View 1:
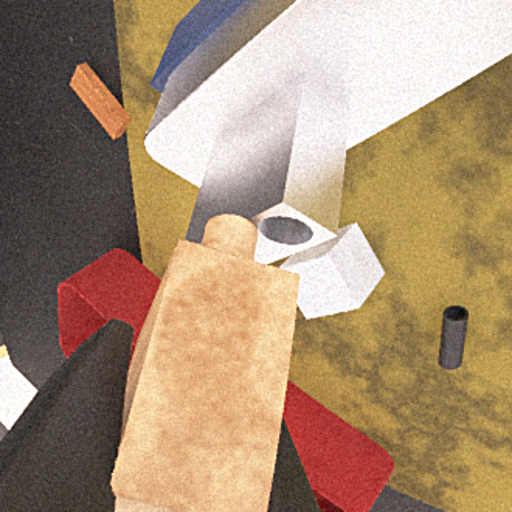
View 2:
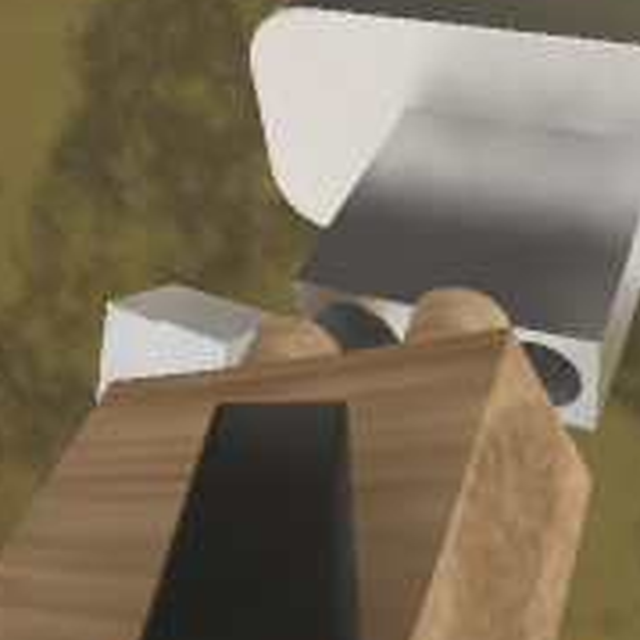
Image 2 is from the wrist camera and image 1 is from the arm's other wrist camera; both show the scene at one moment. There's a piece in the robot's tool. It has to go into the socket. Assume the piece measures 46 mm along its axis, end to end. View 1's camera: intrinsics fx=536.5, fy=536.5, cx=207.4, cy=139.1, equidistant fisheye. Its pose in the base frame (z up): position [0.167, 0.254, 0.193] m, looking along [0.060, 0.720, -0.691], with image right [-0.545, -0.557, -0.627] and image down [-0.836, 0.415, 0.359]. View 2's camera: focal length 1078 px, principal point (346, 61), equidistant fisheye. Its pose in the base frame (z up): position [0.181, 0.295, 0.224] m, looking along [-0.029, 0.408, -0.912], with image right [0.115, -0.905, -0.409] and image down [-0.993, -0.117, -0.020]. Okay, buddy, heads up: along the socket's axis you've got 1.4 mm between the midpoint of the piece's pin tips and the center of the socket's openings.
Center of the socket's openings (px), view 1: (252, 245)
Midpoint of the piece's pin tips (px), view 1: (218, 254)
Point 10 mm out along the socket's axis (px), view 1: (240, 298)
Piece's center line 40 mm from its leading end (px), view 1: (166, 478)
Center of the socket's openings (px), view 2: (443, 356)
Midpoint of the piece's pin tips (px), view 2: (378, 333)
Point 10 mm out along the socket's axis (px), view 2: (402, 438)
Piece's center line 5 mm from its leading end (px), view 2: (361, 372)
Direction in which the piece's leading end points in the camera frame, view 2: [0.31, -0.51, 0.80]
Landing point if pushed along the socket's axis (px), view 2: (384, 322)
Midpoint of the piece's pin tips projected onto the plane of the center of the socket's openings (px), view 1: (220, 247)
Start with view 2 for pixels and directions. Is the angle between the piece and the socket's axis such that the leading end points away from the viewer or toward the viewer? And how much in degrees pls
Away, 3.7 deg
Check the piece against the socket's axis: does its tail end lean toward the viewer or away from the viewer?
Toward
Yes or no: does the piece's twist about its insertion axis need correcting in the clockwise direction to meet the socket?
Yes
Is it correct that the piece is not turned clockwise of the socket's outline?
Yes
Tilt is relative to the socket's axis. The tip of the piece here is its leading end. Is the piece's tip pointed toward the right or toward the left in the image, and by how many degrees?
Toward the left, 5.0°
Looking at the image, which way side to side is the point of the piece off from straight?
Left
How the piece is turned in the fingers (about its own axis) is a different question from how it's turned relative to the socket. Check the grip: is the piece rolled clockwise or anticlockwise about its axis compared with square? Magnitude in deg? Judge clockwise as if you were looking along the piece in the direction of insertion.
Anticlockwise, 25.4 deg
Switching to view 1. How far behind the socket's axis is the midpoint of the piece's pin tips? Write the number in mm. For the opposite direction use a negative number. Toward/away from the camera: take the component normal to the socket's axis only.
+3.2
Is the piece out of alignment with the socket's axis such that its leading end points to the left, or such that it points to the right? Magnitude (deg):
Left, 1.9 deg
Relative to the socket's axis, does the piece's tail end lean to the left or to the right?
Right
